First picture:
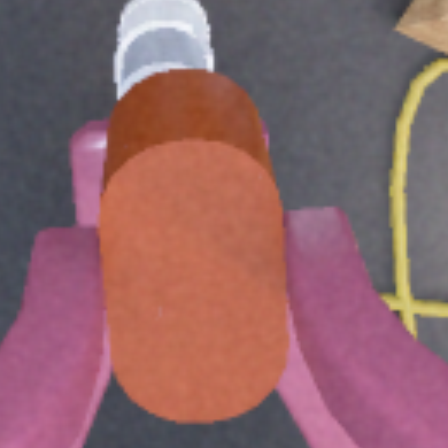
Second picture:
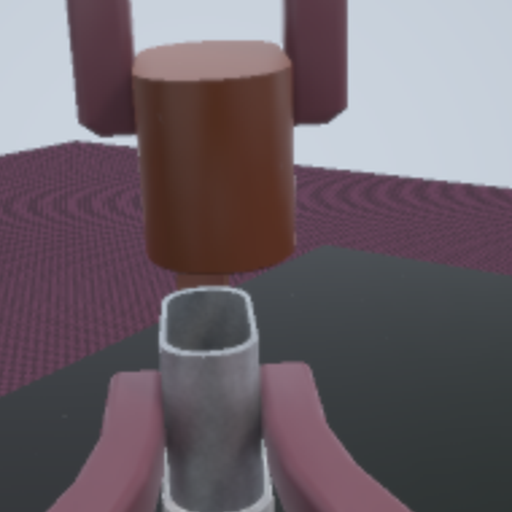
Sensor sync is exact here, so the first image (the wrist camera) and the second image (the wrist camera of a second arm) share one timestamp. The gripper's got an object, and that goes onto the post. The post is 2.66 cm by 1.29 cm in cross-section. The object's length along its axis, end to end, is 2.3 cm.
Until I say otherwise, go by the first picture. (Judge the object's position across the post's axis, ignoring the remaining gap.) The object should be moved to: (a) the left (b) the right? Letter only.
a
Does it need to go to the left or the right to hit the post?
left
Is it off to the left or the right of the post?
right
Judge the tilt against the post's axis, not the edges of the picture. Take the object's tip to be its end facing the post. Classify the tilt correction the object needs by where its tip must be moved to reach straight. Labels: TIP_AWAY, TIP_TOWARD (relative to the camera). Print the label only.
TIP_AWAY
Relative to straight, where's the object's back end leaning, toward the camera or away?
It's leaning away from the camera.
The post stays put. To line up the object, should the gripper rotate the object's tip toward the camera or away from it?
Rotate the tip 4° away from the camera.
